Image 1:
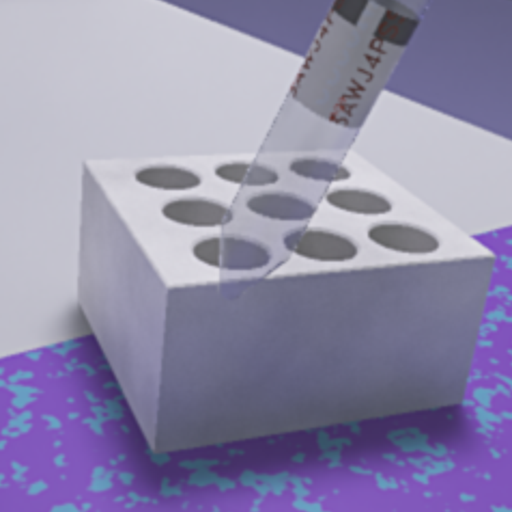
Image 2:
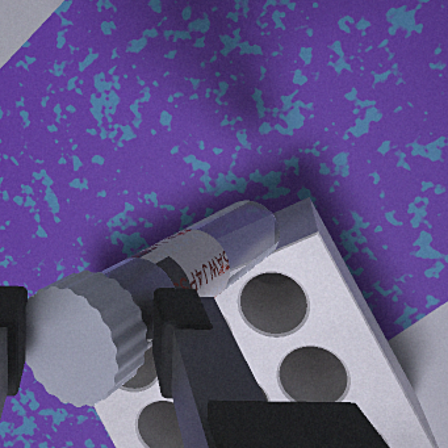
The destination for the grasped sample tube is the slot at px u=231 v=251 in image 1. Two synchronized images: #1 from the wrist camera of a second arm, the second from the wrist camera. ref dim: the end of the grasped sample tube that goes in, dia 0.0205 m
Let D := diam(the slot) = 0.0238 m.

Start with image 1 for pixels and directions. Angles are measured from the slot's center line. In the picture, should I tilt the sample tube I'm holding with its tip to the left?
No
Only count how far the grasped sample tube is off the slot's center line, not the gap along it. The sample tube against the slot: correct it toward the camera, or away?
away
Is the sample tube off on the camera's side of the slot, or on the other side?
the camera's side
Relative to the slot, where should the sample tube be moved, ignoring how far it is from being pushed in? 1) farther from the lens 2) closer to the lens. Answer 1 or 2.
1
